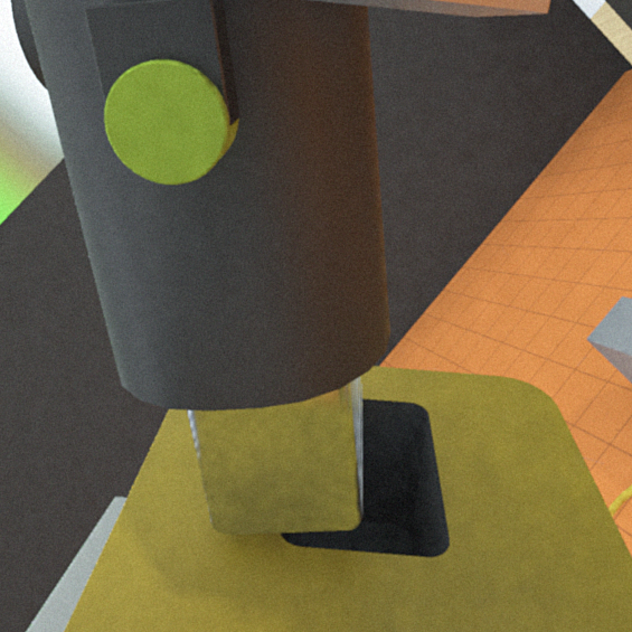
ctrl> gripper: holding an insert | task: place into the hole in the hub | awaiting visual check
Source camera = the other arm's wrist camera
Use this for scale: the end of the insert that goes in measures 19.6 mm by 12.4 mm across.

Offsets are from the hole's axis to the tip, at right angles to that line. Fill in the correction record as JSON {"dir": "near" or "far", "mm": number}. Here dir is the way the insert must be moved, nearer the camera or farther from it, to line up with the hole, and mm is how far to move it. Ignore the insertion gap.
{"dir": "far", "mm": 2.4}

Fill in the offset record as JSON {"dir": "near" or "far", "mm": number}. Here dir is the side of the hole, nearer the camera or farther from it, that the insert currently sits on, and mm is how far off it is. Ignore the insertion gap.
{"dir": "near", "mm": 2.4}

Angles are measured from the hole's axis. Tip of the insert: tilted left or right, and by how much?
Right by 9°

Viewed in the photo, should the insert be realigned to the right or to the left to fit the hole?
Right

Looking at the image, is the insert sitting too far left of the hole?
Yes

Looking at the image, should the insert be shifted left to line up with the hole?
No
